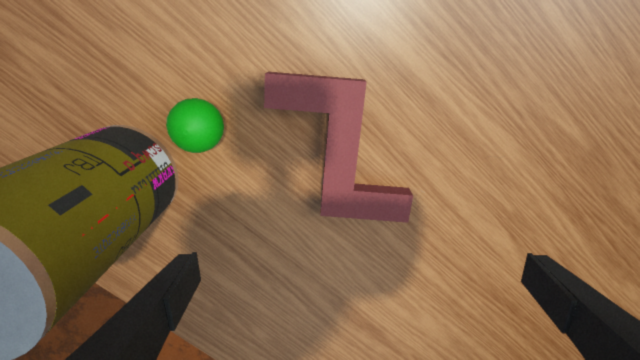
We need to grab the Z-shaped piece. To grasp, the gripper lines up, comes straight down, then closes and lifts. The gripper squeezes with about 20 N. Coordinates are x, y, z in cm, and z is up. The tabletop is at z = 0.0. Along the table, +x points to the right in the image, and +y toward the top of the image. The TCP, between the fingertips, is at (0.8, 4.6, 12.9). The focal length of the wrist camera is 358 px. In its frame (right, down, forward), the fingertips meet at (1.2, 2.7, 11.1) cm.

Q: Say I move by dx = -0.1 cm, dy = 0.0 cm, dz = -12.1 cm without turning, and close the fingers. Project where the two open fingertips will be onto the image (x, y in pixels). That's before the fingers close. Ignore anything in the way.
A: (261, 152) and (422, 152)

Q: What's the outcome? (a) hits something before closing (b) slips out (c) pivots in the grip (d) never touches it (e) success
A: e

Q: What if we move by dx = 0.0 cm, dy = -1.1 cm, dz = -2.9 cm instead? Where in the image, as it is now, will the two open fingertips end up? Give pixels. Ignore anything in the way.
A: (226, 247) and (480, 247)

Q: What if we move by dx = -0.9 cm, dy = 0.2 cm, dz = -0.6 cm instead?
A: (177, 248) and (485, 249)

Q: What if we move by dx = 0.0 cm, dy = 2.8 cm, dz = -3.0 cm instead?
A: (217, 151) and (496, 150)

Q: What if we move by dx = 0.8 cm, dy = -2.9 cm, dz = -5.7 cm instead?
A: (261, 246) and (467, 247)
